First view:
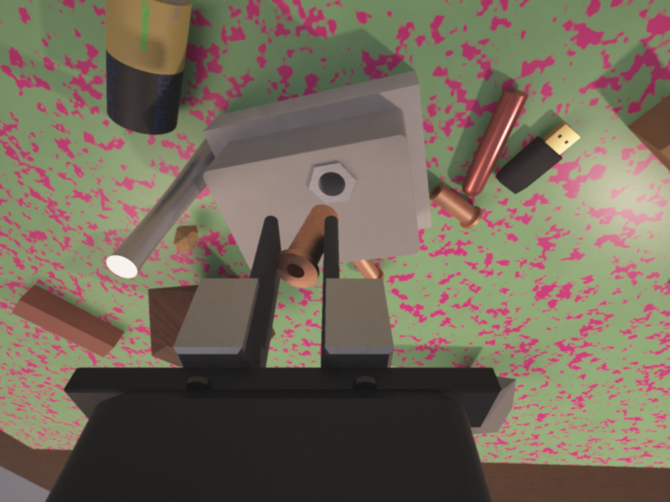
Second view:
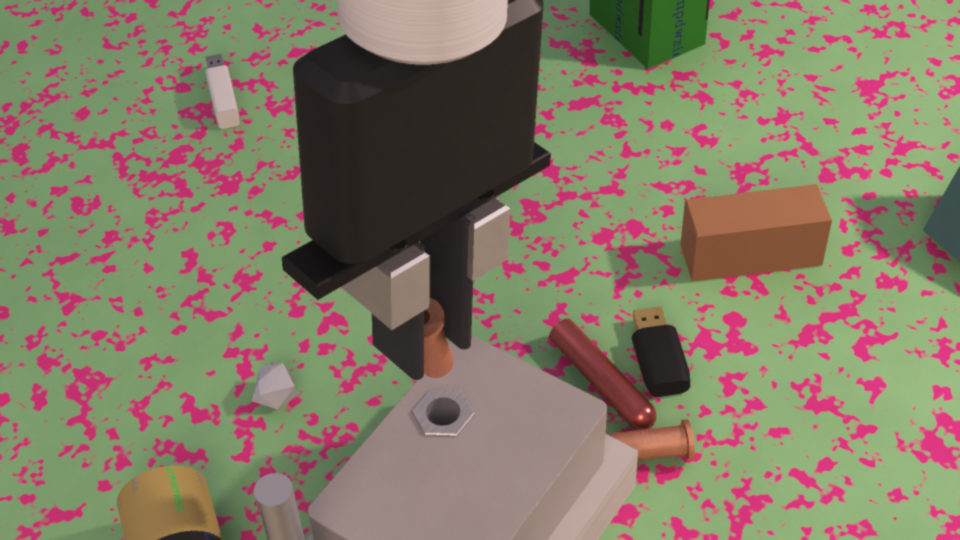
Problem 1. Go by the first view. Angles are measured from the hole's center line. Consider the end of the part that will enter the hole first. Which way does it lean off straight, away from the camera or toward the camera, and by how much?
Toward the camera, 4°

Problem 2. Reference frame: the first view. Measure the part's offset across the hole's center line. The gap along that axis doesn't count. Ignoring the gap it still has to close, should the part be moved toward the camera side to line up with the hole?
No

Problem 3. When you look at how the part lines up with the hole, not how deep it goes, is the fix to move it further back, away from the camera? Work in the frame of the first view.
Yes

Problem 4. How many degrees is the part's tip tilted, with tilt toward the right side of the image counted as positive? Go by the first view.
11°

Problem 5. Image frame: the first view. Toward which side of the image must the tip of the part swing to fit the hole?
Left

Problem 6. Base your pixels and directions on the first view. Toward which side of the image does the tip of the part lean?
Right
